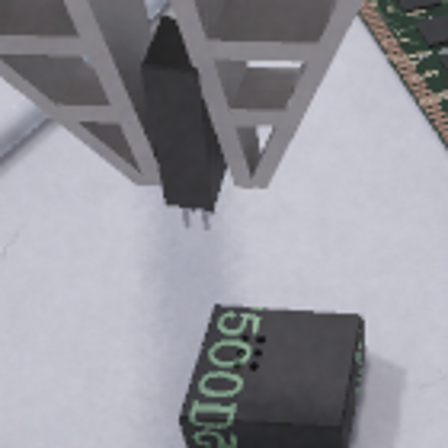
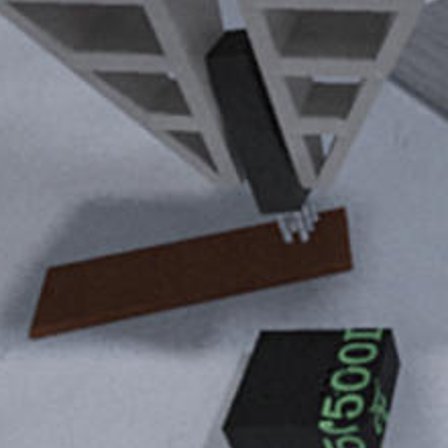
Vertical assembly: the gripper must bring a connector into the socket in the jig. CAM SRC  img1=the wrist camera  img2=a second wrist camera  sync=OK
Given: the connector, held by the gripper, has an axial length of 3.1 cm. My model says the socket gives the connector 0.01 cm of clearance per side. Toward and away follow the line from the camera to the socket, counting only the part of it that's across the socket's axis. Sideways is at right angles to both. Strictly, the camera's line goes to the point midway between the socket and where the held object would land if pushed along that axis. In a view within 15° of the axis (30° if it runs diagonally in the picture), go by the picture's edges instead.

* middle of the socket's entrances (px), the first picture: (249, 352)
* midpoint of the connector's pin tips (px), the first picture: (202, 211)
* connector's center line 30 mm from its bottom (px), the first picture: (179, 51)
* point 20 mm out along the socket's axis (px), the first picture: (233, 273)
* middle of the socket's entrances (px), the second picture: (333, 380)
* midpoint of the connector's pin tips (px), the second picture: (302, 229)
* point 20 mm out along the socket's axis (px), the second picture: (306, 299)
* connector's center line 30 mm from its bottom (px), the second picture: (236, 49)
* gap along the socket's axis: 34.0 mm
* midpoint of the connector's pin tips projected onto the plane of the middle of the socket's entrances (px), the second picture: (347, 376)
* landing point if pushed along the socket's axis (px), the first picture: (234, 355)
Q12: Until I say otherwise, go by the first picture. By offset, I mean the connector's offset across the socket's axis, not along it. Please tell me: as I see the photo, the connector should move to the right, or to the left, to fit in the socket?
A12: To the right
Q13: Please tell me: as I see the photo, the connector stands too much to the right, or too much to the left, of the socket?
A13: Too much to the left
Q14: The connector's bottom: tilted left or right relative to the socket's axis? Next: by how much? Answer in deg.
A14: left, 3°
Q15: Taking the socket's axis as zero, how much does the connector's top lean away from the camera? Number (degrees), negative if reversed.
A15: -6
